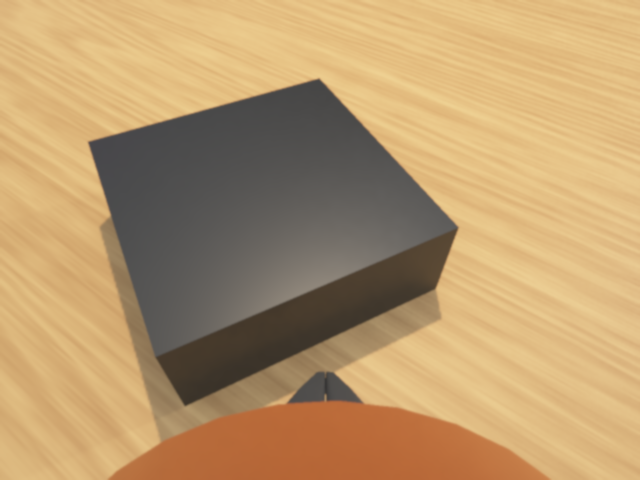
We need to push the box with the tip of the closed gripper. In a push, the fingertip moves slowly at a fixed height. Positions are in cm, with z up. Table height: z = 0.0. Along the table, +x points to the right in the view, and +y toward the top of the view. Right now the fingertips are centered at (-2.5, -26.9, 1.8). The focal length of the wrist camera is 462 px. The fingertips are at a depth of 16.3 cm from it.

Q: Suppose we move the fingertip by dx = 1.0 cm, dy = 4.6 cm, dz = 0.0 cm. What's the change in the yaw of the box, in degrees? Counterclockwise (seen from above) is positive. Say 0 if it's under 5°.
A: 12
